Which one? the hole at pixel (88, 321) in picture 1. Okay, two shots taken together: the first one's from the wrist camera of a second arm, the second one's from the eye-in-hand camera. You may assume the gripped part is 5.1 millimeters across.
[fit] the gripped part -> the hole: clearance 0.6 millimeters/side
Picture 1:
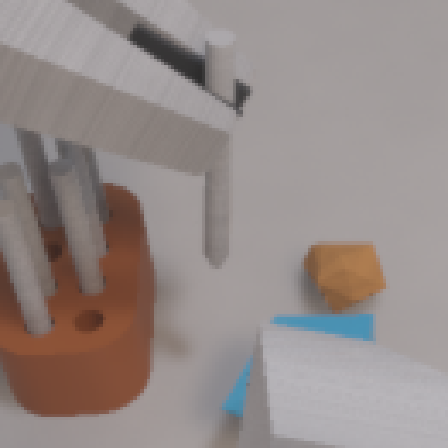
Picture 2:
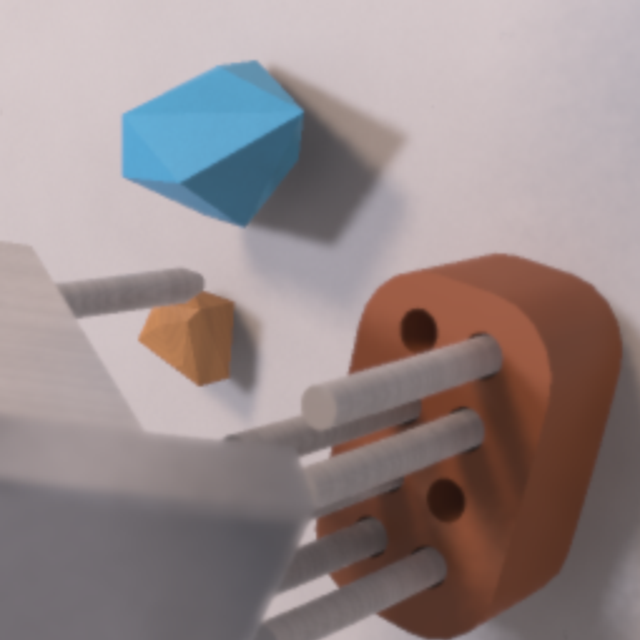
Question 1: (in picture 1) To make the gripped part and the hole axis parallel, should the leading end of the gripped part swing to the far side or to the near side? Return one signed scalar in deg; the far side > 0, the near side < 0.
1
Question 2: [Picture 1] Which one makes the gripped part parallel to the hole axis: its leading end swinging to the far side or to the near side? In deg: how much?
Far side, 1°
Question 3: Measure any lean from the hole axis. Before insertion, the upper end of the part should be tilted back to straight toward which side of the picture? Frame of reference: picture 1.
Left
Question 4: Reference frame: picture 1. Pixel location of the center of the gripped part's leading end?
x=216, y=263
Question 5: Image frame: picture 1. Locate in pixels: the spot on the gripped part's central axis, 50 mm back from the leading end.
x=220, y=53
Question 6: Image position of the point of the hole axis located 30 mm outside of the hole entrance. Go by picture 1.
x=60, y=217
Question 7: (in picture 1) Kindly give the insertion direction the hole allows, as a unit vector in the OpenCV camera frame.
[0.10, 0.67, 0.74]
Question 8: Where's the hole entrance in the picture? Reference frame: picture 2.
x=418, y=331
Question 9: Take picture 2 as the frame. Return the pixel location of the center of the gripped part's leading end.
x=199, y=282
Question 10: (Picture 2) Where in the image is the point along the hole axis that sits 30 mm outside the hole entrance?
x=271, y=369
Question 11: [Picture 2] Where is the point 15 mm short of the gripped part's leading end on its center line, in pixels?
x=110, y=295
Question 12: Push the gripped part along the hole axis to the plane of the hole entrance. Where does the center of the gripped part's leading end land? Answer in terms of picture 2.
x=265, y=272
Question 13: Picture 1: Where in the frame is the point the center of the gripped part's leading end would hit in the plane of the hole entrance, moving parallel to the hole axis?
x=223, y=309
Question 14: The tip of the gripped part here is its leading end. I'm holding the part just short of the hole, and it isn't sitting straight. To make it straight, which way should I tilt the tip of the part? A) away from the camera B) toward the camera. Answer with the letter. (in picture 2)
A
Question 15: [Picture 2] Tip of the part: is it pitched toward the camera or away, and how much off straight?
Toward, 8°
